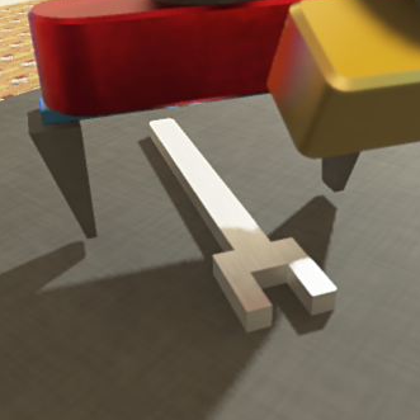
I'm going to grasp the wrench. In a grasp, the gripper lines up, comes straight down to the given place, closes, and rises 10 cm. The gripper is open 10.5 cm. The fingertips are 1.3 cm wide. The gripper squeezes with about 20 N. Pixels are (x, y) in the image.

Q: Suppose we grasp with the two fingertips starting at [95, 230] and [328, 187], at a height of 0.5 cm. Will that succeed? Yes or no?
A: Yes
